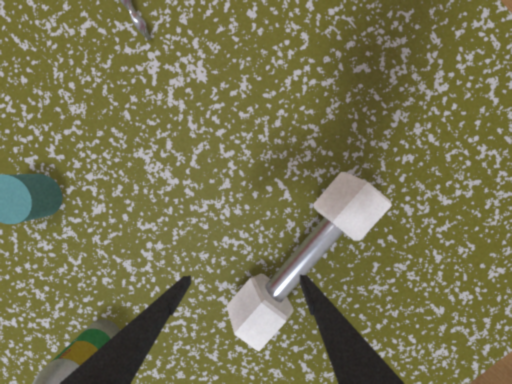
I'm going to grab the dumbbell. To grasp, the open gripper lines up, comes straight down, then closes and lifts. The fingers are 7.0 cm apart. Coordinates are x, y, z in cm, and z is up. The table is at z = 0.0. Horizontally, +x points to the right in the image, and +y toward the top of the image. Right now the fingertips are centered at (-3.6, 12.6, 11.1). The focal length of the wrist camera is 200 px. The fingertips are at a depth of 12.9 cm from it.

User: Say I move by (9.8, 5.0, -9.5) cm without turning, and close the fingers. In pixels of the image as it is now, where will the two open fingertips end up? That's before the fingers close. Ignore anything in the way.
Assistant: (308, 187) and (374, 186)

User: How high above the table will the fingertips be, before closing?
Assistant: 1.6 cm

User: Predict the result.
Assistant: It slips out as the fingers close.
